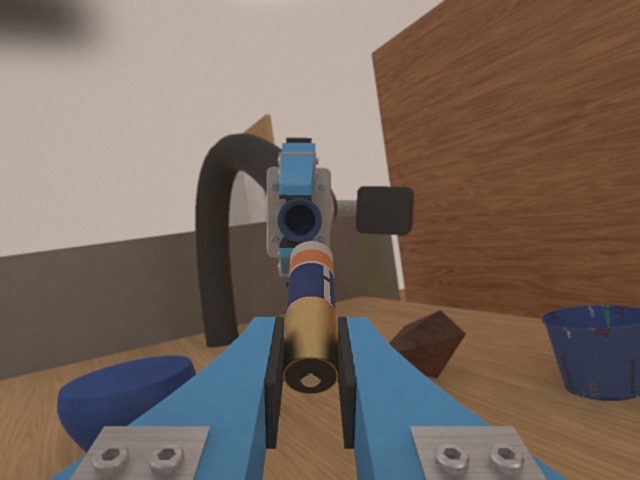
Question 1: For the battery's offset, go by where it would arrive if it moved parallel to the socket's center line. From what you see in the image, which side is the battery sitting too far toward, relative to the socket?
The right

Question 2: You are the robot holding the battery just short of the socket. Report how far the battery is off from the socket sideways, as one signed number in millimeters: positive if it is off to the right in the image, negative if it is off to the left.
+5.8 mm

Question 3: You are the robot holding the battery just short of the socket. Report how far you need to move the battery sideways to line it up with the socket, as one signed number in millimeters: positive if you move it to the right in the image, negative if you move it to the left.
-5.8 mm

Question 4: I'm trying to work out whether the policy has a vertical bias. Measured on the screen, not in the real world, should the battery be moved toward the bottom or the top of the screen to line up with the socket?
Top

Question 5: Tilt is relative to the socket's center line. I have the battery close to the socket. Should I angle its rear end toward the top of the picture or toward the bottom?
Top
